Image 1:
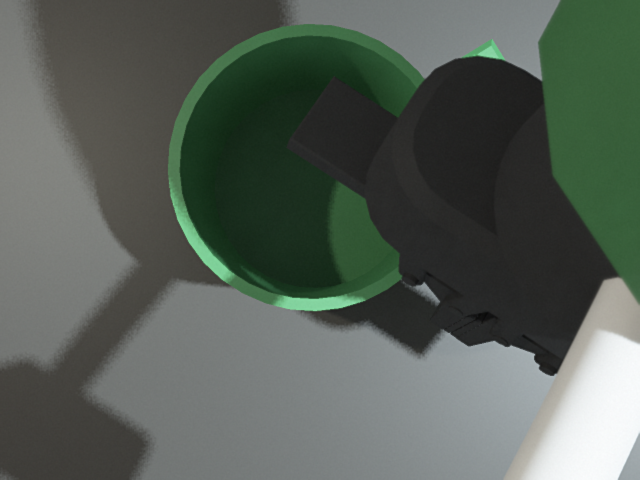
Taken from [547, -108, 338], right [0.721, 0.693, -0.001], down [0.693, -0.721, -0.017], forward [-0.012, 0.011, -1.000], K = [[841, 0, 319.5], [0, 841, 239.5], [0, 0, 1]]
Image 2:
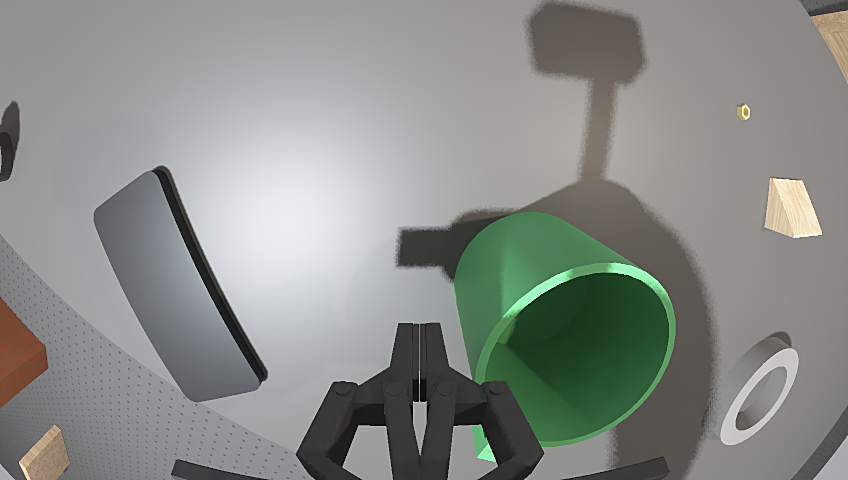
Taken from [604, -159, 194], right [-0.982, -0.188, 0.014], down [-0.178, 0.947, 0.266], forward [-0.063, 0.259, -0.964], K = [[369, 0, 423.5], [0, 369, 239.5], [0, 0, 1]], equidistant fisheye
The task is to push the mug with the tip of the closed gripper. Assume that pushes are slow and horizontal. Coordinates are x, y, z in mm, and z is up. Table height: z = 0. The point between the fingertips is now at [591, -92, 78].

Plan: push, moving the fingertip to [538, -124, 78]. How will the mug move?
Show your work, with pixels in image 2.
The push goes from [419, 336] to [579, 279].
In image 2, it goes mostly right.
The center of mass is at [539, 321]. Projected to the push's height, it's at [568, 368].
The push's line passes above the center of mass.
Pushing right, above the center of mass, turns it clockwise.
Answer: It slides, and turns clockwise by about 40° (seen from above).

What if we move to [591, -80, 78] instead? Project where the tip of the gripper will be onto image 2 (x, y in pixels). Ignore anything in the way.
[413, 364]

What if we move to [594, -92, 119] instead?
[407, 409]

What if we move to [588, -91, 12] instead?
[424, 275]

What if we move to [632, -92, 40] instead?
[329, 277]

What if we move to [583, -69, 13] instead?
[425, 313]

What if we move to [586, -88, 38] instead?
[426, 303]

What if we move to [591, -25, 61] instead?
[393, 432]
